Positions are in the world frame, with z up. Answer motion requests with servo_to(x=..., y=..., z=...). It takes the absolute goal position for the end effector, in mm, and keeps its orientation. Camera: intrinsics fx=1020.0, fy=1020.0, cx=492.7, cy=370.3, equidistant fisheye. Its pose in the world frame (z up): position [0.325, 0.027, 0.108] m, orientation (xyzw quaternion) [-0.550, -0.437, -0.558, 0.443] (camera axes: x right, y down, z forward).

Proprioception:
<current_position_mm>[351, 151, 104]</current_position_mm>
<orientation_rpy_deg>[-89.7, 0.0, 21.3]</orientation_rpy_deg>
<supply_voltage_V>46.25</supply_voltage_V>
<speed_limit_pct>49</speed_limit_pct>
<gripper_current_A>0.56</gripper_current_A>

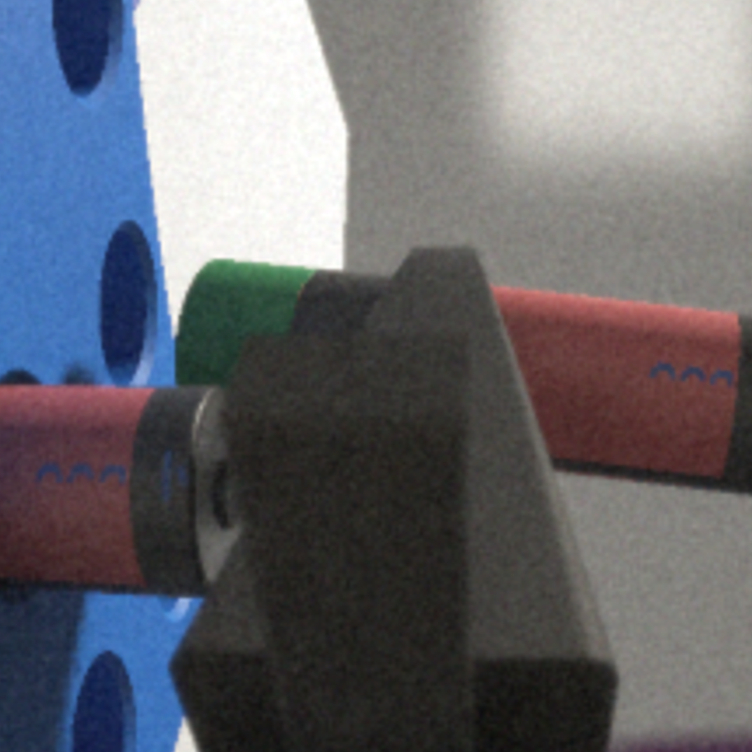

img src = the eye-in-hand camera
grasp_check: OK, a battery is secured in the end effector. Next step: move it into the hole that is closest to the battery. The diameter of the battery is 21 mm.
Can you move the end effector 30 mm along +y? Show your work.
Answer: Now at [351, 151, 104]
Move by [0, 30, 0]
x: 351 + 0 = 351
y: 151 + 30 = 181
z: 104 + 0 = 104
=> servo_to(x=351, y=181, z=104)
